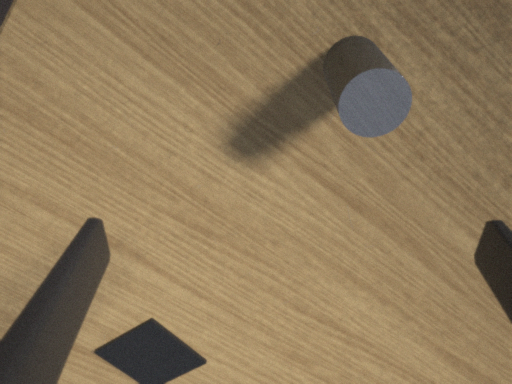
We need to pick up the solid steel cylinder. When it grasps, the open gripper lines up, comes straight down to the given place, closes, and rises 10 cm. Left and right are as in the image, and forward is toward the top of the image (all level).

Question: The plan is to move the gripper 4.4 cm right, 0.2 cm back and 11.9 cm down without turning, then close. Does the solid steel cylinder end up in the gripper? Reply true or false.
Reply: true

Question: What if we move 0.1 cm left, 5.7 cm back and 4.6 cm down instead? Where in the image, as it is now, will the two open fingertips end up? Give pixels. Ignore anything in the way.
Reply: [164, 275] and [391, 277]
